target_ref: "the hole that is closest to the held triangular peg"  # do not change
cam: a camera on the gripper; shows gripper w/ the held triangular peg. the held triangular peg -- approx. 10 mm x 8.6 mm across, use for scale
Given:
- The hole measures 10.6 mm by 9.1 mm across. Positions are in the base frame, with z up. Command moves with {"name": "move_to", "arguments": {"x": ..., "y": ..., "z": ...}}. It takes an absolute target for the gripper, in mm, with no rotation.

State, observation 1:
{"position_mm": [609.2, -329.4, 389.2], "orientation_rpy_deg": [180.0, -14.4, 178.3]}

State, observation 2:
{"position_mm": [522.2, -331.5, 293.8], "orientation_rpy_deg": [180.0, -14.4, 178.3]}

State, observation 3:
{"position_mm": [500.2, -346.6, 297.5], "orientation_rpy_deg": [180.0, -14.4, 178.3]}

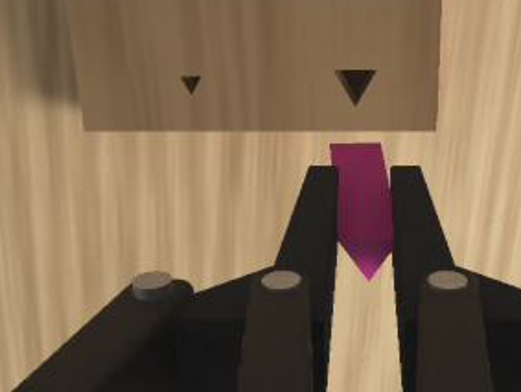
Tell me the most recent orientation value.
[180.0, -14.4, 178.3]
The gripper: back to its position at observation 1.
{"name": "move_to", "arguments": {"x": 609.2, "y": -329.4, "z": 389.2}}
